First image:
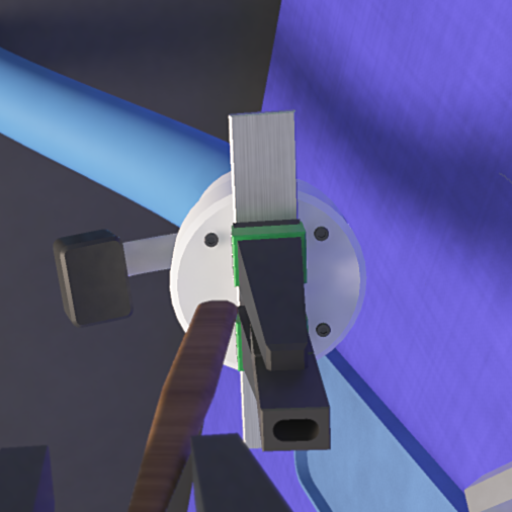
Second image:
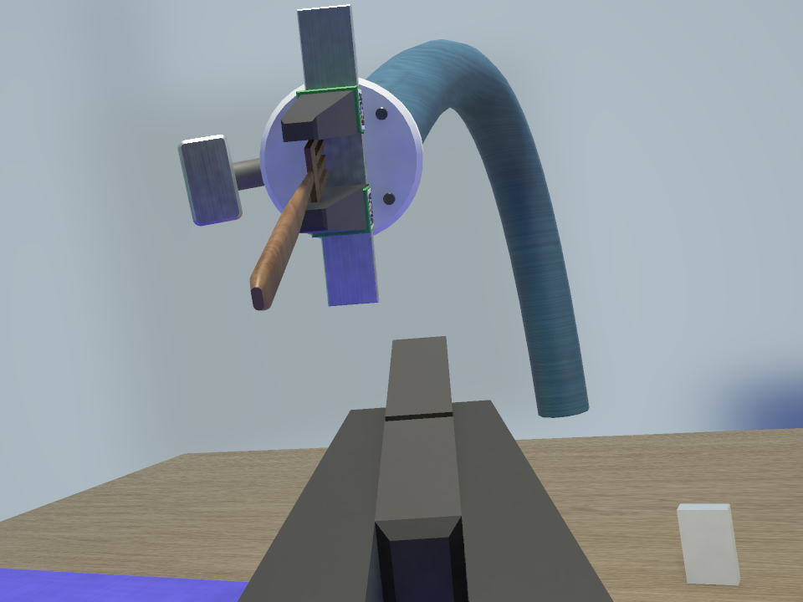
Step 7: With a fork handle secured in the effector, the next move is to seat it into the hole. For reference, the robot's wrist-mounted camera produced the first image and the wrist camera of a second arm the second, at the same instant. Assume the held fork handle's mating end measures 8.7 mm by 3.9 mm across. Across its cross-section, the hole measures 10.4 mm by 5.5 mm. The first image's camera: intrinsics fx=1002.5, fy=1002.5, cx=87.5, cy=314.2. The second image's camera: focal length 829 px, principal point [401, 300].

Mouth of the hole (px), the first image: [295, 430]
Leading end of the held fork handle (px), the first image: [218, 305]
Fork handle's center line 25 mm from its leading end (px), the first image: [205, 342]
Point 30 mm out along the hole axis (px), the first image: [307, 491]
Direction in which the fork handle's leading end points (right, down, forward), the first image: [0.22, -0.29, 0.93]
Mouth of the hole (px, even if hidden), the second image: [422, 373]
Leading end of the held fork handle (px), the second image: [257, 298]
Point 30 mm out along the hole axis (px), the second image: [422, 325]
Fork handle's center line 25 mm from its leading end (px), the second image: [275, 257]
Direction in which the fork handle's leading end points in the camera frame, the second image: [-0.01, 0.39, -0.92]
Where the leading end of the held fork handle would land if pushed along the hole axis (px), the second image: [249, 311]
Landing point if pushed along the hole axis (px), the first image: [218, 294]
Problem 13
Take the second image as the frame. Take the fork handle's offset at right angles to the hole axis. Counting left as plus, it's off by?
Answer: 36 mm
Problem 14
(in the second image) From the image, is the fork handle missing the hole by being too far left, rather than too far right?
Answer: Yes
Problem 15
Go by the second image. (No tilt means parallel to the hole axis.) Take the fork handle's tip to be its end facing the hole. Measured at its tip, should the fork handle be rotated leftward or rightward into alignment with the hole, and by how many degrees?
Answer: Leftward, 2°
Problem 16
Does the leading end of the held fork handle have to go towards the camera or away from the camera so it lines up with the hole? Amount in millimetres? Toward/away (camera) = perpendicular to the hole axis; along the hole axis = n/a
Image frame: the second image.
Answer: 3 mm away
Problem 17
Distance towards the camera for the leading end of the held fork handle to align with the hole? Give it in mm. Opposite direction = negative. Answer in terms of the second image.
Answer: -3
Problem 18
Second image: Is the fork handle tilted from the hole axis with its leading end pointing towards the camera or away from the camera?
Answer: Away
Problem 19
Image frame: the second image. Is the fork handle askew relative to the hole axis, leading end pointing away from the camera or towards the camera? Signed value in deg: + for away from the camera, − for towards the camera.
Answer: 5
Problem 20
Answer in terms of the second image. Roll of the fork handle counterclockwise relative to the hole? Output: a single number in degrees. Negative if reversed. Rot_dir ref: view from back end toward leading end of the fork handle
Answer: 0
